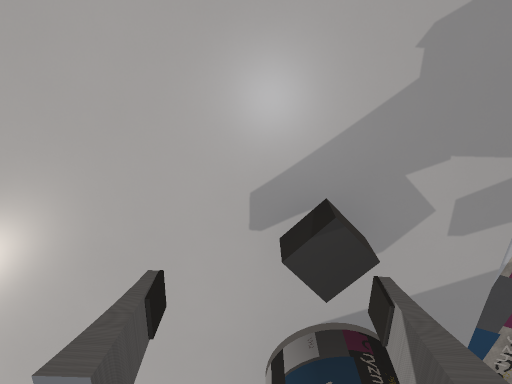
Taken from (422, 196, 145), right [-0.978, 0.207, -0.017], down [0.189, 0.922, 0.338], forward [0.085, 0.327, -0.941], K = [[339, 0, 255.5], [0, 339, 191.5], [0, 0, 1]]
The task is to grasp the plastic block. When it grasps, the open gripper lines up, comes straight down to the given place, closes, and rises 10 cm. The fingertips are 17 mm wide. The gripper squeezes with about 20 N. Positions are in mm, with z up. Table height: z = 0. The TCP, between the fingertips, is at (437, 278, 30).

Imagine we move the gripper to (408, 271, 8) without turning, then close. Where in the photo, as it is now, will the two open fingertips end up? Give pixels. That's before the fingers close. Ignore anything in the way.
(235, 233) and (418, 238)

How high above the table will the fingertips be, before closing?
8 mm

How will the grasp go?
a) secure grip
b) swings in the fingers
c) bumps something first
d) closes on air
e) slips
a

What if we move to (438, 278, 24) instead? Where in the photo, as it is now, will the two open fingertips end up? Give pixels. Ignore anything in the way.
(166, 279) and (362, 284)

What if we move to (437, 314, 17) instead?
(195, 334) and (369, 339)

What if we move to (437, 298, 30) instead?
(178, 326) and (374, 332)

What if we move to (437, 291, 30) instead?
(174, 313) and (373, 319)

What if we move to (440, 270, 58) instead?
(124, 321) and (385, 328)

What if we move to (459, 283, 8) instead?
(136, 274) and (309, 279)

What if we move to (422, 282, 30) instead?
(204, 289) and (409, 295)
